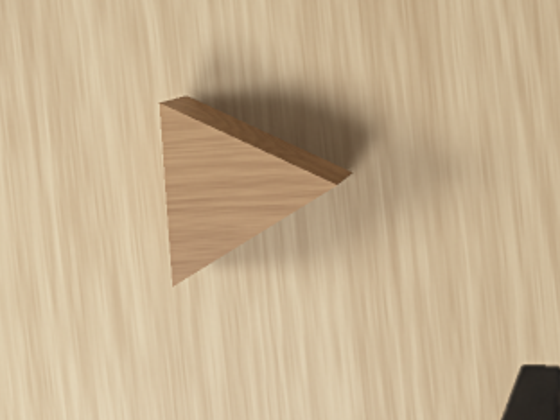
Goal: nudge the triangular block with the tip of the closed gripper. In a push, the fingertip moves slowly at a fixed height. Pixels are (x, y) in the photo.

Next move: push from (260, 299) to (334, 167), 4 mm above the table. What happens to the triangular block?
It slides, and turns counterclockwise by about 20° (seen from above).
